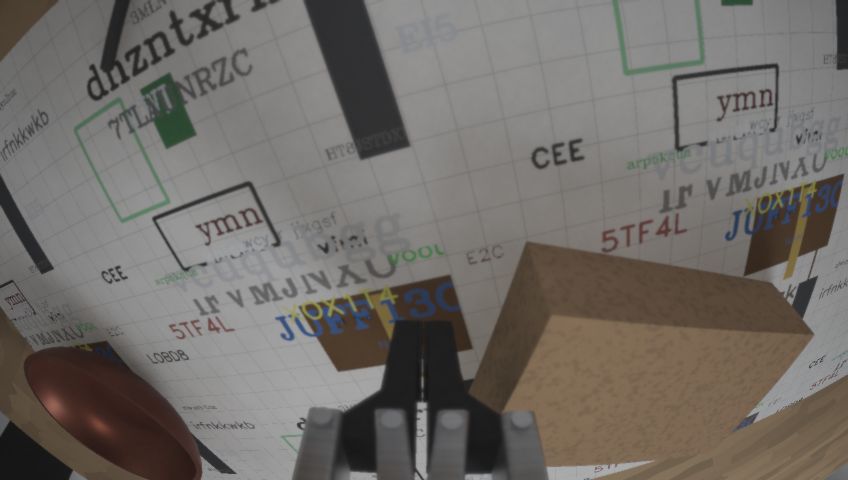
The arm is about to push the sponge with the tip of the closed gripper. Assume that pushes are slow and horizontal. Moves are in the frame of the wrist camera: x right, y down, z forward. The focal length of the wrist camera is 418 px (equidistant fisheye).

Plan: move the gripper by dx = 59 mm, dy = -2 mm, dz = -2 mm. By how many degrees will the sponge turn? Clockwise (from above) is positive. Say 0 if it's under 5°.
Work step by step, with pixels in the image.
The push goes from [423, 342] to [617, 329].
In the image, it goes mostly right.
The center of mass is at [645, 374]. Projected to the push's height, it's at [643, 368].
The push's line passes above the center of mass.
Pushing right, above the center of mass, turns it clockwise.
Answer: 11
